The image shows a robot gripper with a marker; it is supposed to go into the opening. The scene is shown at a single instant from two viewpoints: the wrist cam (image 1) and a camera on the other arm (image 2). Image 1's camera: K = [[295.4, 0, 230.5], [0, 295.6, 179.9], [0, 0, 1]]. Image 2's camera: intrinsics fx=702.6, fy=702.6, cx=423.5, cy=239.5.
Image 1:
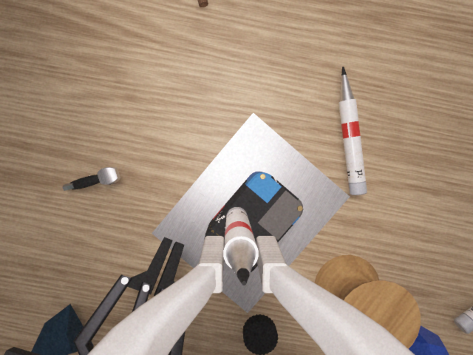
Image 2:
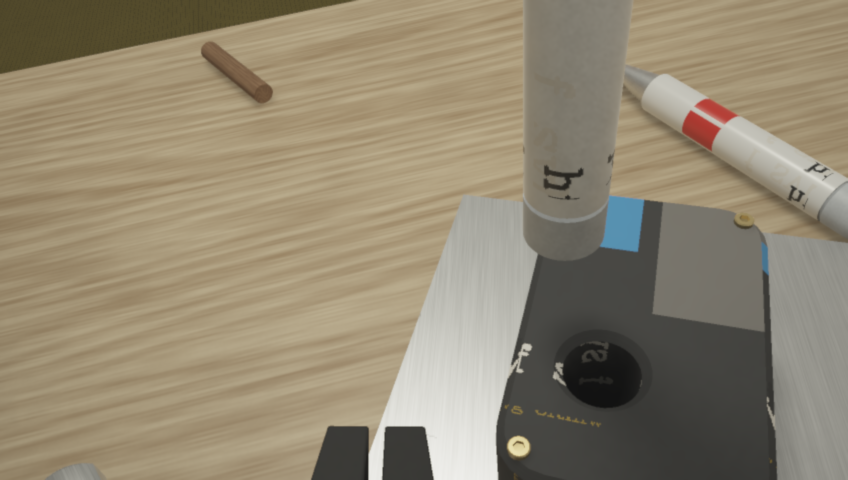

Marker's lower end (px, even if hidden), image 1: [236, 217]
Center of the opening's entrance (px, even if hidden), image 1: [236, 230]
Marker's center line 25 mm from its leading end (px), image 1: [237, 224]
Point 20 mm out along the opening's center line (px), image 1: [237, 236]
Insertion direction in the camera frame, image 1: [0.00, -0.06, 1.00]
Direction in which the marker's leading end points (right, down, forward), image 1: [0.00, -0.06, 1.00]
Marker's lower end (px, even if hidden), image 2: [563, 234]
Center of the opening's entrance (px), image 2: [602, 368]
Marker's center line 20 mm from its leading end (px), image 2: [568, 153]
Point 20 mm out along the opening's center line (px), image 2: [611, 307]
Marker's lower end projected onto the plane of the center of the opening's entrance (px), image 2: [558, 314]
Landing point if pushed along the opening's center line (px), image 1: [236, 211]
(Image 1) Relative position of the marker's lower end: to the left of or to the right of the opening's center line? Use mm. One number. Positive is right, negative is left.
-0.6
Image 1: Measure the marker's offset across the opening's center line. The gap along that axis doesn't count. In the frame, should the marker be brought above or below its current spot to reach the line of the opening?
Below
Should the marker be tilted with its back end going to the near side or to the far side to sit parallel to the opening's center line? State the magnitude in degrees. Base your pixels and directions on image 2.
0 degrees
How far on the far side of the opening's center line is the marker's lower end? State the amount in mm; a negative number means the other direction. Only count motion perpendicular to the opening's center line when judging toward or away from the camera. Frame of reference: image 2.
+12.3
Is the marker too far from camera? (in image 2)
Yes
